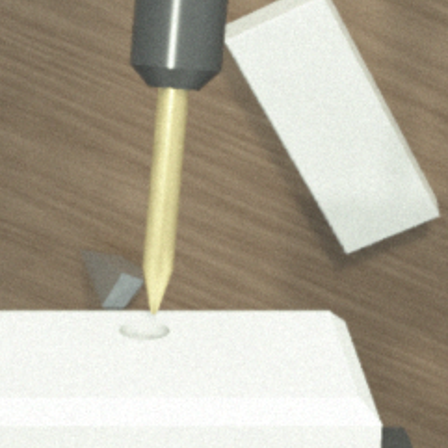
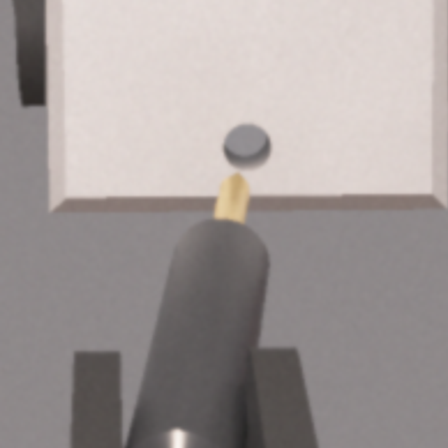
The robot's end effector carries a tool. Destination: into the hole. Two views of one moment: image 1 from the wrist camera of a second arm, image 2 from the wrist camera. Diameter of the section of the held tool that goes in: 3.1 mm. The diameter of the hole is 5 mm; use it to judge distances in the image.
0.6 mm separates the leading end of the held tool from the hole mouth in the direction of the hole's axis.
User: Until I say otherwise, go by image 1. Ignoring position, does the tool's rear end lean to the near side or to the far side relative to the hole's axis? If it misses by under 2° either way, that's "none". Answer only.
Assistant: far side
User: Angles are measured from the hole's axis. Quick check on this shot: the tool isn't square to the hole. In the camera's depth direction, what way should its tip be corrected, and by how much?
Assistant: Away from the camera, 14°
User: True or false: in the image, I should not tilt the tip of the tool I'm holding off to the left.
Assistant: True
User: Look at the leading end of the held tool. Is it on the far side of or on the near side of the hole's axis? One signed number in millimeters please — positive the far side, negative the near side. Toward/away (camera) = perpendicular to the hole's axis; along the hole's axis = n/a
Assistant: 3
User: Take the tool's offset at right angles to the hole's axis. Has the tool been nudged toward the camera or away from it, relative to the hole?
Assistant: Away from it
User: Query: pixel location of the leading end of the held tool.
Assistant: (153, 314)
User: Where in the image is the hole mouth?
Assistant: (144, 330)
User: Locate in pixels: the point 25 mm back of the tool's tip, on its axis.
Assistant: (176, 59)
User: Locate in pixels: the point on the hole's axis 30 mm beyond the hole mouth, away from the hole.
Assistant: (148, 26)
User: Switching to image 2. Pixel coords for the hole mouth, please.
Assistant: (247, 147)
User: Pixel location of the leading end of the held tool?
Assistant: (238, 174)
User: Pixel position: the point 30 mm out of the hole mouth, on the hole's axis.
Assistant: (253, 181)
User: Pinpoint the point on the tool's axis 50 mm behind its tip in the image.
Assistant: (197, 384)
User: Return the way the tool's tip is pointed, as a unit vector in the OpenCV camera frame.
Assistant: [0.12, -0.35, 0.93]
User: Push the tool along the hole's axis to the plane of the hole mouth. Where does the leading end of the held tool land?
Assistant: (237, 173)
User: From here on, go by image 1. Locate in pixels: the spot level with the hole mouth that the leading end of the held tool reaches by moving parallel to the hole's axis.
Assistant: (153, 320)
